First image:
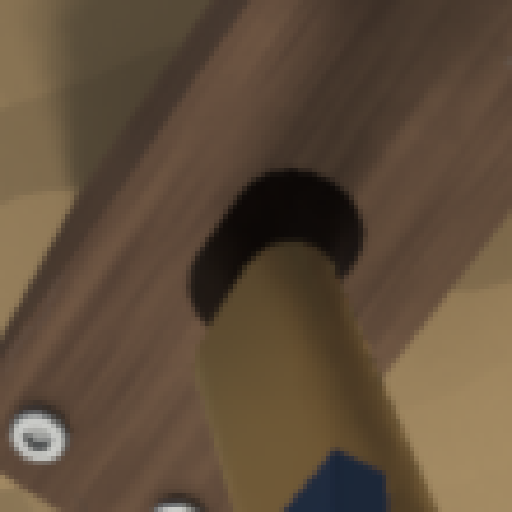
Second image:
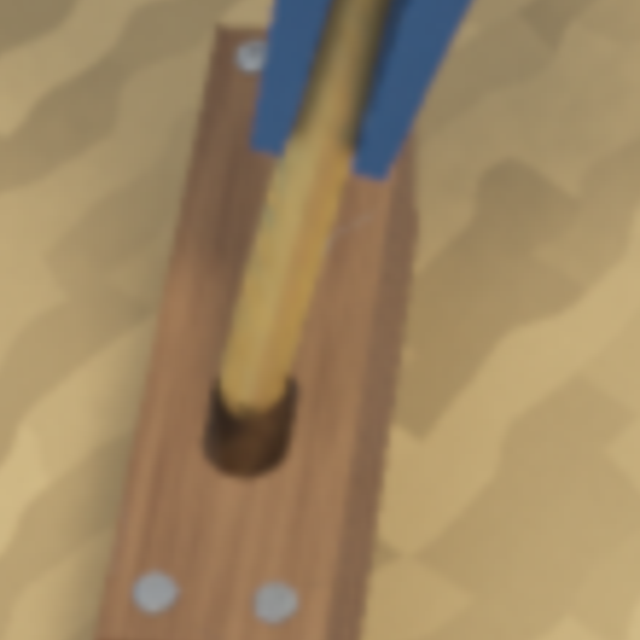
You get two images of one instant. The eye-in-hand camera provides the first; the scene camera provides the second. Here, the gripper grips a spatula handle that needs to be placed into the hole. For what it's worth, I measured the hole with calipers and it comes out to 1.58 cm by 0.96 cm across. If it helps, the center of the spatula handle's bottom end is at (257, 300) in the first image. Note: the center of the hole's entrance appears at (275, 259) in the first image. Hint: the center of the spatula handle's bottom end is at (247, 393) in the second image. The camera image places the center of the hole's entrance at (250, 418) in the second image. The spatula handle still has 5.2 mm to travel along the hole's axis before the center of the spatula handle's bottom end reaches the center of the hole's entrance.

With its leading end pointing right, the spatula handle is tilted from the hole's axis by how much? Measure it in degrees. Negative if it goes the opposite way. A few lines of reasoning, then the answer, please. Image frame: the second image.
Leading end at (247, 393)
30 mm back along its center line: (310, 173)
If it were straight, that would be at (230, 217)
The difference has a component of 84.2 px right
At about 10.02 px/mm, that's 84.2 / 10.02 = 8.4 mm
Its tail end leans asin(8.4 / 30) = 16° that way, so its leading end points left
So: -16
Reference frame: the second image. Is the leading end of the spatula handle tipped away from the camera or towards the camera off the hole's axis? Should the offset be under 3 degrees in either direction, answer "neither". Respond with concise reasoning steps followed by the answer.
Leading end at (247, 393)
30 mm back along its center line: (310, 173)
If it were straight, that would be at (230, 217)
The difference has a component of 48.7 px away from the camera
At about 7.77 px/mm, that's 48.7 / 7.77 = 6.3 mm
Its tail end leans asin(6.3 / 30) = 12° that way, so its leading end points towards the camera
So: towards
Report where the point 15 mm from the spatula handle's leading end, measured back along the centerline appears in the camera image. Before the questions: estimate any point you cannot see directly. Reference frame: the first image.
(291, 396)
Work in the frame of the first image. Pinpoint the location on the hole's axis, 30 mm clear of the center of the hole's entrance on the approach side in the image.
(183, 499)
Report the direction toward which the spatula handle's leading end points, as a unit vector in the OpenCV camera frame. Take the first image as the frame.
[-0.14, -0.24, 0.96]
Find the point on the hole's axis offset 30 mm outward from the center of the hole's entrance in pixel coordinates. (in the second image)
(234, 246)
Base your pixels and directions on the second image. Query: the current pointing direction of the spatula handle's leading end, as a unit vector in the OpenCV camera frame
[-0.26, 0.79, 0.56]
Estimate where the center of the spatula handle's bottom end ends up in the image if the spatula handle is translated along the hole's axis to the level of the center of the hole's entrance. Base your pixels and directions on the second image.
(249, 421)
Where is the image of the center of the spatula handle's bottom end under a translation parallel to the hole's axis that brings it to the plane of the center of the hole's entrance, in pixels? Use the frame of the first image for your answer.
(271, 263)
